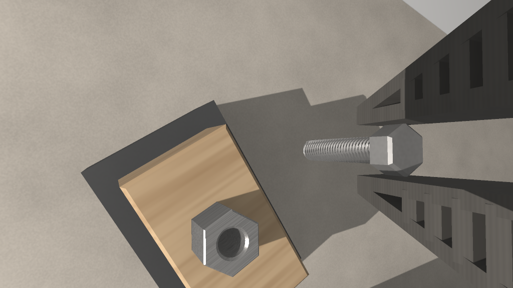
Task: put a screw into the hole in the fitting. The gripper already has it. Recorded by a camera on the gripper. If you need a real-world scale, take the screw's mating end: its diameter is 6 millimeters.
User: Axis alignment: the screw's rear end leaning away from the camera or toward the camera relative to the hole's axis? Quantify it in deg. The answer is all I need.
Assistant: 0°
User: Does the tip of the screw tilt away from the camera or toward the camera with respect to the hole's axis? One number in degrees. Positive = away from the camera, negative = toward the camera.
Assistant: 0
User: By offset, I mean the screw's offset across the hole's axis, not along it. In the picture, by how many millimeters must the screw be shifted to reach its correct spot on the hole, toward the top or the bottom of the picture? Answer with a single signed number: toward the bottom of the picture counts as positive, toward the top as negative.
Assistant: +29.5 mm
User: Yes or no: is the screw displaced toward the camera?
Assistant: No
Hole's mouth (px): (232, 243)
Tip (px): (311, 150)
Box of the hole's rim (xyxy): [218, 228, 246, 258]
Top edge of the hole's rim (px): (236, 228)
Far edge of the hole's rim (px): (245, 245)
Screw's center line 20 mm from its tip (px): (363, 150)
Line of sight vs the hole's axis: 26°
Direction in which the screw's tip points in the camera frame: [-0.42, 0.02, 0.91]
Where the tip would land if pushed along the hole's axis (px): (308, 150)
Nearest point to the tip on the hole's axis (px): (235, 245)
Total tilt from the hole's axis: 0°
